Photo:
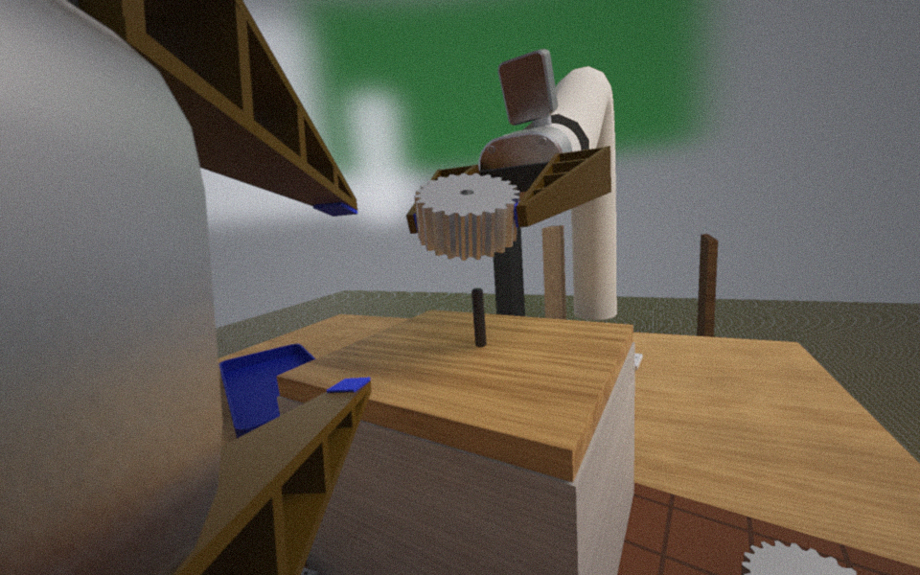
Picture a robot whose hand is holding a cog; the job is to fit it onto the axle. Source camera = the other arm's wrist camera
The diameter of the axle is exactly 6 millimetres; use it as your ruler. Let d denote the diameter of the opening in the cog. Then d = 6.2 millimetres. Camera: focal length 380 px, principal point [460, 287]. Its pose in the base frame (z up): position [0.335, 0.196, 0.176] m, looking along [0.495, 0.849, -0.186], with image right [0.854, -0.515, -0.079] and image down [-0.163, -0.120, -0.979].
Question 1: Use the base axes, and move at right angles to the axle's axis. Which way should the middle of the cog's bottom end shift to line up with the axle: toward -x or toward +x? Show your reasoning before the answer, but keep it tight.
Move to the right ≈ 2.7 mm, along [0.84, -0.54, 0.00]
Move away from the viewer ≈ 7.1 mm, along [0.54, 0.84, 0.00]
x: 2.7 × 0.84 + 7.1 × 0.54 = 6.1 mm
Answer: +x
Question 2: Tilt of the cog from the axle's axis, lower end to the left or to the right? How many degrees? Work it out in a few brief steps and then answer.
Lower end at [467, 234]
20 mm back along its center line: [466, 194]
If it were straight, that would be at [464, 190]
The difference has a component of 2.4 px to the right
At about 2.19 px/mm, that's 2.4 / 2.19 = 1.1 mm
Its rear end leans asin(1.1 / 20) = 3° that way, so its lower end points to the left
Answer: 3° left
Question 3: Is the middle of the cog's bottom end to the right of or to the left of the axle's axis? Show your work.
Lower end at [467, 234], axle at [476, 288]
Gap along the axis ≈ 28.2 mm
Pushed straight on, it lands at [471, 291]
Its miss has a component of 5.3 px to the left
Scale that way ≈ 2.0 px/mm
Offset = 5.3 / 2.0 = 2.6 mm
Answer: Left
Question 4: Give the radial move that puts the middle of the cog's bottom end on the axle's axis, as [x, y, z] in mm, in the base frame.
[6.1, 4.6, 0.0]
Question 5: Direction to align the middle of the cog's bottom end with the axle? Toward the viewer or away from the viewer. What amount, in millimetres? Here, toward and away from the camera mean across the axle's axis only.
Can't tell exactly from this view: probably between 2.0 mm away and 14.0 mm away. A closer look or another angle would help.
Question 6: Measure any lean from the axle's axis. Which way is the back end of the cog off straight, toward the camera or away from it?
Toward the camera, by 26°.
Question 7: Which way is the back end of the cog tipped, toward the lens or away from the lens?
Toward the lens
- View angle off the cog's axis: 61°
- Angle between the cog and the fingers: 99°
